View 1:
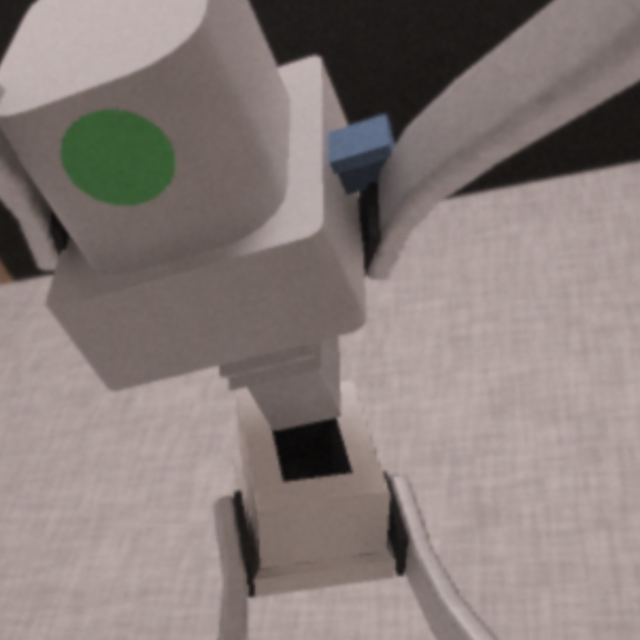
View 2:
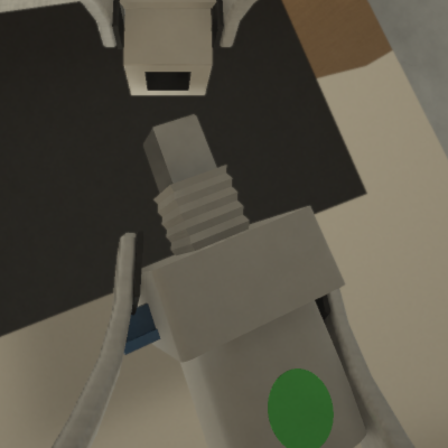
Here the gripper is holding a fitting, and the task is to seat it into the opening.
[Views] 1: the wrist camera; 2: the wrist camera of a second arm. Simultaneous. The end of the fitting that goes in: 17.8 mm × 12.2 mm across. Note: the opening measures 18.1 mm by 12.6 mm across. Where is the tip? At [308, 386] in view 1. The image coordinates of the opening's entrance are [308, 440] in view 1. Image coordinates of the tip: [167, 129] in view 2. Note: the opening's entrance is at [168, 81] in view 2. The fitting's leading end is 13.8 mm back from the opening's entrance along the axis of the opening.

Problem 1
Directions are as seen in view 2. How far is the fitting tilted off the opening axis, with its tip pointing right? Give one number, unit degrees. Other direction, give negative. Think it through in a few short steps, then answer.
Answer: Tip at [167, 129]
50 mm back along its center line: [239, 321]
If it were straight, that would be at [167, 335]
The difference has a component of 71.9 px right
At about 4.14 px/mm, that's 71.9 / 4.14 = 17.4 mm
Its back end leans asin(17.4 / 50) = 20° that way, so its tip points left
Final answer: -20

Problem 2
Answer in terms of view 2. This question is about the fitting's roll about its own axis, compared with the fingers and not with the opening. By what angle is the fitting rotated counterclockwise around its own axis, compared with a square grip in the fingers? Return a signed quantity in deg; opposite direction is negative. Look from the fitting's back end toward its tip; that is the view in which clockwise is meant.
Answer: -4

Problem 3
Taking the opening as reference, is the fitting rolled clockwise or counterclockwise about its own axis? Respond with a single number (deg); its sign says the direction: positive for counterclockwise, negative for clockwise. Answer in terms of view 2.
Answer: -12
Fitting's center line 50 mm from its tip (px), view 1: [188, 165]
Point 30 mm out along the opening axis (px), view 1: [308, 315]
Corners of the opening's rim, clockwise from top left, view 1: [267, 409], [332, 401], [353, 473], [282, 482]
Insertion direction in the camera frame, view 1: [0.05, 0.79, 0.61]
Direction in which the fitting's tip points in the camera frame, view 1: [0.39, 0.70, 0.59]
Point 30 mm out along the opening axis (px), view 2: [168, 190]
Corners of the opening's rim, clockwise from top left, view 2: [144, 71], [191, 71], [188, 90], [147, 90]
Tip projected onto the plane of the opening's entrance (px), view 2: [167, 81]
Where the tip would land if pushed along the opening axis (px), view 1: [308, 440]

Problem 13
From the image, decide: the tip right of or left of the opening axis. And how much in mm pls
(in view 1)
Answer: Right, 0.1 mm
